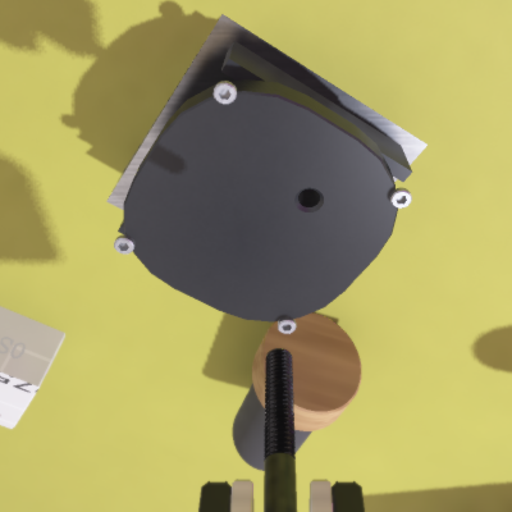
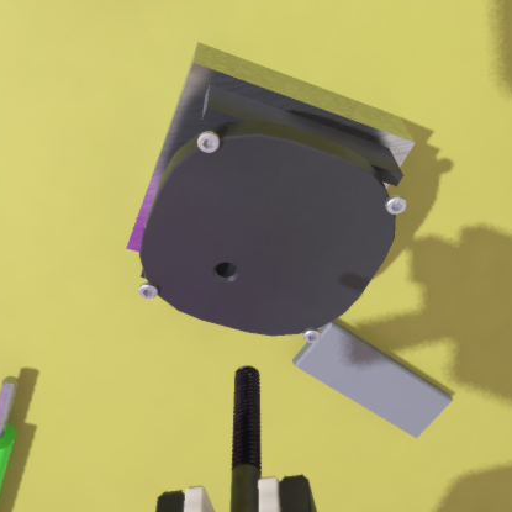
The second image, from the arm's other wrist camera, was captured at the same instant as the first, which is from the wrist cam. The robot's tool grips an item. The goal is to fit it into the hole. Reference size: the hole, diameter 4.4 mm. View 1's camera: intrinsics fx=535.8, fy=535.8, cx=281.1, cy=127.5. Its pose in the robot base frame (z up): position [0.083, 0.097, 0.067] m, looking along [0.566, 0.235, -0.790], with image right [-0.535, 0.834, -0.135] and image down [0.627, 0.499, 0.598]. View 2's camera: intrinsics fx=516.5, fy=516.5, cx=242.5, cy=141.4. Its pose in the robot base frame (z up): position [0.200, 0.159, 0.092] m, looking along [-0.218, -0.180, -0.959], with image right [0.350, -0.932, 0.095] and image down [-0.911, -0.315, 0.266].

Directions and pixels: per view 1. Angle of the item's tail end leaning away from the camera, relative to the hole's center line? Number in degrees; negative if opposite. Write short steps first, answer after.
If it were straight, the item would be seen about 49° from end-on
It's seen about 51° from end-on
Its tail end leans 51 - 49 = 2° away from the camera, so its tip points toward the camera
So: 2
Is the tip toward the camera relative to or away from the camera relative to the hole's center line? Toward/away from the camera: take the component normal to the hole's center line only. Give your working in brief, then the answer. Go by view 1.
View 1: tip at (278, 356), hole at (309, 200)
View 2: tip at (247, 373), hole at (225, 272)
Let g be the gap along the axis, d the offset away from view 1's camera, and s the offset to the right in view 1
s ≈ -6.0 mm
In view 1 it looks 22.6 mm out along the axis: 0.55 g + 0.83 d + 0.04 s = 22.6
In view 2 it looks 15.3 mm out along the axis: 0.68 g - 0.7 d + 0.21 s = 15.3
Solving: g = 31.3 mm, d = 6.8 mm
So: away
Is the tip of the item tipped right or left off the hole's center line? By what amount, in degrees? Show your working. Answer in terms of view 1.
Tip at (278, 356)
20 mm back along its center line: (280, 503)
If it were straight, that would be at (277, 498)
The difference has a component of 2.3 px right
At about 8.66 px/mm, that's 2.3 / 8.66 = 0.3 mm
Its tail end leans asin(0.3 / 20) = 1° that way, so its tip points left
So: 1° left
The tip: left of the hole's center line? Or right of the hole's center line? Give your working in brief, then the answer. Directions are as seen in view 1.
Tip at (278, 356), hole at (309, 200)
Gap along the axis ≈ 31.4 mm
Pushed straight in, it lands at (280, 229)
Its miss has a component of 30.1 px left
Scale that way ≈ 5.03 px/mm
Offset = 30.1 / 5.03 = 6.0 mm
So: left
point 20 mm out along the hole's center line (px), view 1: (314, 268)
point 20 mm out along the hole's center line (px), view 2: (223, 348)
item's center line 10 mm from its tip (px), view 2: (246, 434)
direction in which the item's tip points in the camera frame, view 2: [0.02, -0.44, 0.90]
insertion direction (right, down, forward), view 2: [-0.01, -0.48, 0.88]
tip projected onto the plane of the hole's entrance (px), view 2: (244, 243)
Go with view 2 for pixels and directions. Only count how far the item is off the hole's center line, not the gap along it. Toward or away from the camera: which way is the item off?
Toward the camera
